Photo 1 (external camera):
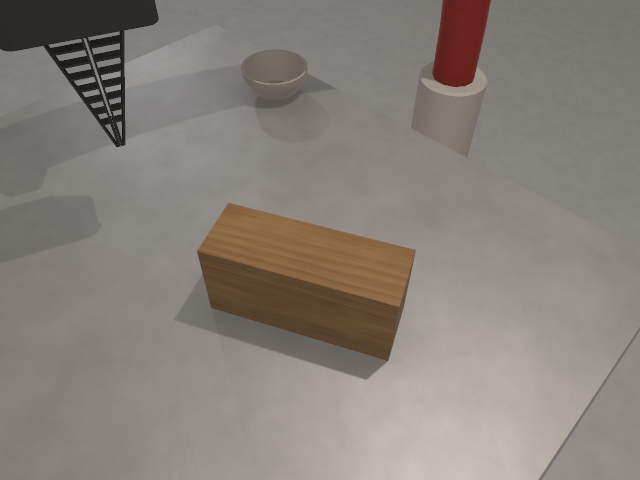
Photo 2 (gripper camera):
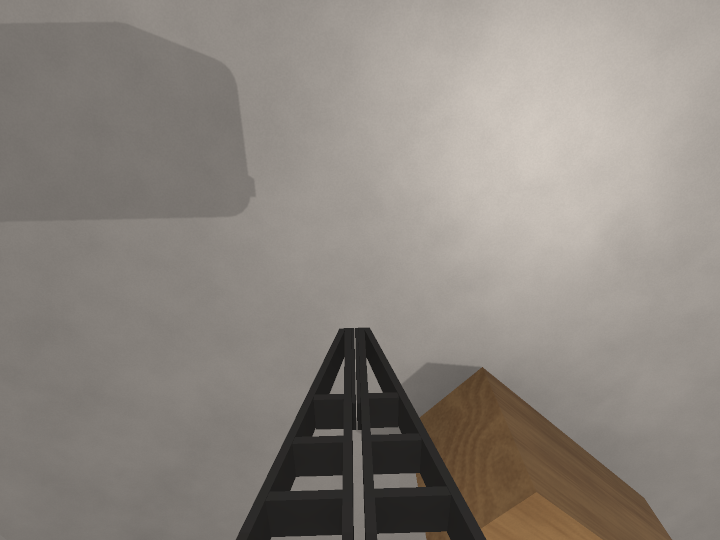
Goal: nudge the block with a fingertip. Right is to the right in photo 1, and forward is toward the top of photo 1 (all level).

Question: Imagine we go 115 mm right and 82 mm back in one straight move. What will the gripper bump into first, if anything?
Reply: Nothing
